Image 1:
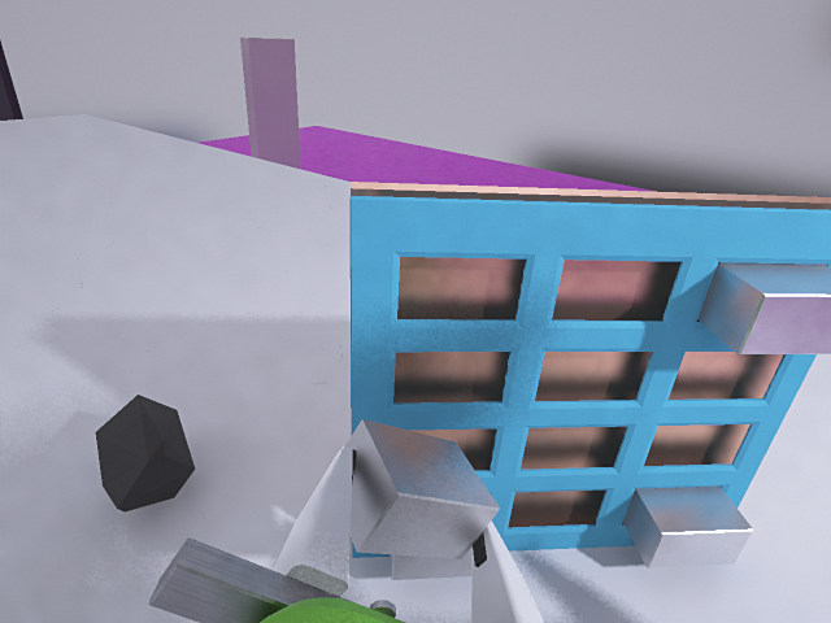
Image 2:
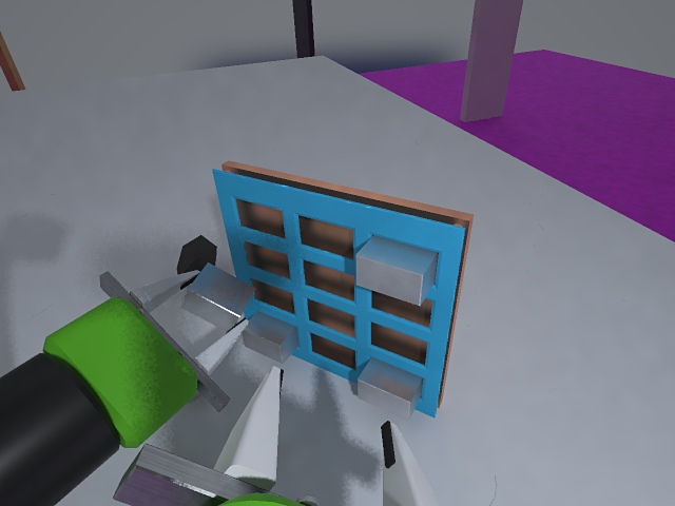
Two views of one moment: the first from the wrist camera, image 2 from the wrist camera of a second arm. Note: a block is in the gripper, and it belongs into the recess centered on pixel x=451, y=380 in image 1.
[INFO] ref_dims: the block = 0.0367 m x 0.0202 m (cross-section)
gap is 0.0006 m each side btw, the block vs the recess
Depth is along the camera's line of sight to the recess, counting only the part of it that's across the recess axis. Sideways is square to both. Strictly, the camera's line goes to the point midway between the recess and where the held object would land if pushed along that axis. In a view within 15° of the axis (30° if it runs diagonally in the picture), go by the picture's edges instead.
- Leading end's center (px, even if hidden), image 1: (394, 455)
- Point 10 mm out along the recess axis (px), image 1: (456, 399)
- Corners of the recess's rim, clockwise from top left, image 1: (395, 353), (511, 353), (502, 405), (393, 406)
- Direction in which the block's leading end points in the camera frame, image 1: [-0.39, -0.47, 0.79]
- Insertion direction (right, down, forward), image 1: [-0.09, -0.48, 0.87]
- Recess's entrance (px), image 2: (265, 260)
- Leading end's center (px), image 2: (228, 284)
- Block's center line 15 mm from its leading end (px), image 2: (218, 298)
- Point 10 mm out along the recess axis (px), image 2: (256, 268)
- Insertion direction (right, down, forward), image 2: [0.50, -0.52, 0.69]
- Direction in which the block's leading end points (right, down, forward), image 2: [0.21, -0.58, 0.79]
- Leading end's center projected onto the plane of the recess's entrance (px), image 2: (246, 268)
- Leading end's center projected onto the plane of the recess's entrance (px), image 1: (391, 412)

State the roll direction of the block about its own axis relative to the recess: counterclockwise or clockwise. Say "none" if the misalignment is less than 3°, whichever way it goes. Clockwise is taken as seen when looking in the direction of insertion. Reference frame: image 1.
Clockwise

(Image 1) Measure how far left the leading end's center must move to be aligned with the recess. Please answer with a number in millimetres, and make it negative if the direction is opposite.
-21.7

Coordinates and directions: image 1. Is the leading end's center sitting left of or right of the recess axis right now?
Left

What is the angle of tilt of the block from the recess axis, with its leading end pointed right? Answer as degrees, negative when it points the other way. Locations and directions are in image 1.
-17

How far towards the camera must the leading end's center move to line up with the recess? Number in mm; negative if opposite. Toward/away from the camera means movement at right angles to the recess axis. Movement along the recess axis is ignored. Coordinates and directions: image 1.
9.5

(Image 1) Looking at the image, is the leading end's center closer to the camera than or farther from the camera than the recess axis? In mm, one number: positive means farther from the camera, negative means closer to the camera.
9.5

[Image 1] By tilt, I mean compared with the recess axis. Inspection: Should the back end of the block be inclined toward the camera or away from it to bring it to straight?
The back end should be inclined 4° toward the camera.

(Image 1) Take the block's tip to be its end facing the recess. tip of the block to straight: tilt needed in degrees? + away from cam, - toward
+4°
